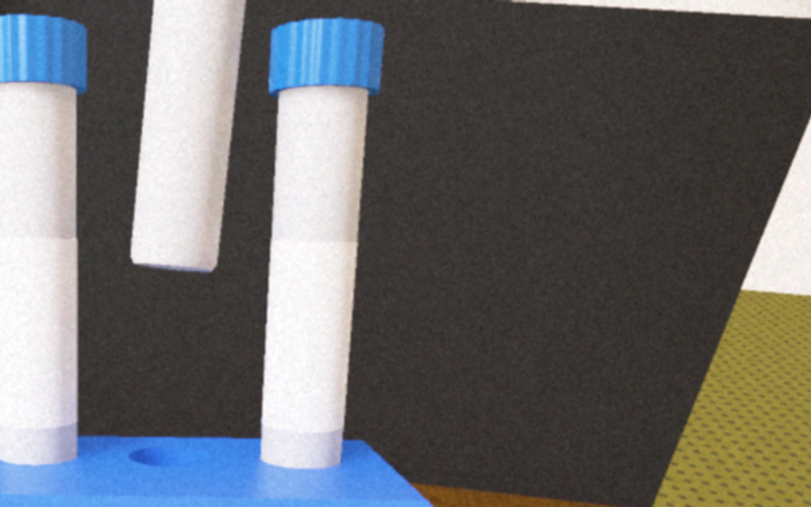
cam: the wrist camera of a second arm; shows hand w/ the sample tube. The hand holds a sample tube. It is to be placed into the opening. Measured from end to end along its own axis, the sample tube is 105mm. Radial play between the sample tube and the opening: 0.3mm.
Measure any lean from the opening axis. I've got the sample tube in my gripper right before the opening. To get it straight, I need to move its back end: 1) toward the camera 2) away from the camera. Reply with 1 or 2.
1
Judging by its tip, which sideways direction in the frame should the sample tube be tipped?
Right
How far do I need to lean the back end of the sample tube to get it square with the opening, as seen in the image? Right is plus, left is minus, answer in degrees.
-4.5°
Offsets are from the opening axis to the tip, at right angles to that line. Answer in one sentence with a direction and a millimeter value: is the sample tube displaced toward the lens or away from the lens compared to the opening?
It is displaced 5.0 mm toward the lens.
